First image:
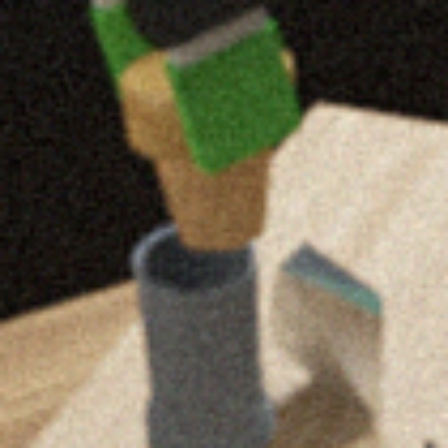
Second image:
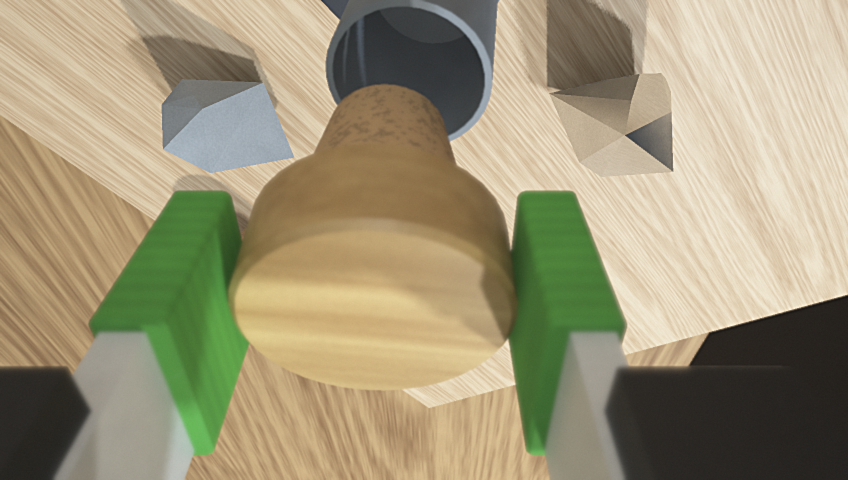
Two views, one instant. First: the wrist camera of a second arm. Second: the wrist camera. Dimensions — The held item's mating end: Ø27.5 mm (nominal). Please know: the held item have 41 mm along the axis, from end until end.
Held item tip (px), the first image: x=222, y=229
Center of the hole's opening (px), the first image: x=196, y=257
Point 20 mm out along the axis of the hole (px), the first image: x=190, y=188
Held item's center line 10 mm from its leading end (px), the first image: x=218, y=191
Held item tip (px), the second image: x=387, y=135
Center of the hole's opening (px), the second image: x=408, y=81
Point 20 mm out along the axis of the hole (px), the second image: x=391, y=149
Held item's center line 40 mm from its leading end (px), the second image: x=375, y=316
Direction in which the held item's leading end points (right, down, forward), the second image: [0.00, -0.74, 0.68]
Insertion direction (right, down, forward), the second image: [0.12, -0.73, 0.67]
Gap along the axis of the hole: 8.1 mm
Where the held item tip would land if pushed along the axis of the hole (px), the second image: x=394, y=109
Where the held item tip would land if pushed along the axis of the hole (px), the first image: x=224, y=256
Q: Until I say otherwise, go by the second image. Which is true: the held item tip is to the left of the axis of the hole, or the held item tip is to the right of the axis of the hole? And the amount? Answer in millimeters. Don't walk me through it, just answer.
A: Left, 1.2 mm
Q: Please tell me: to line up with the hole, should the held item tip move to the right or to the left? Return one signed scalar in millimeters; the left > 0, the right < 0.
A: -1.2
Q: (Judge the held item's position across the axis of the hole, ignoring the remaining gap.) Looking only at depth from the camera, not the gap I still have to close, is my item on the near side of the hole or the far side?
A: It's on the far side.
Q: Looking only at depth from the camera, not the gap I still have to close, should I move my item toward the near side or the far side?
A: Toward the near side.
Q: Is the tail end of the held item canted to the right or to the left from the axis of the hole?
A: Right
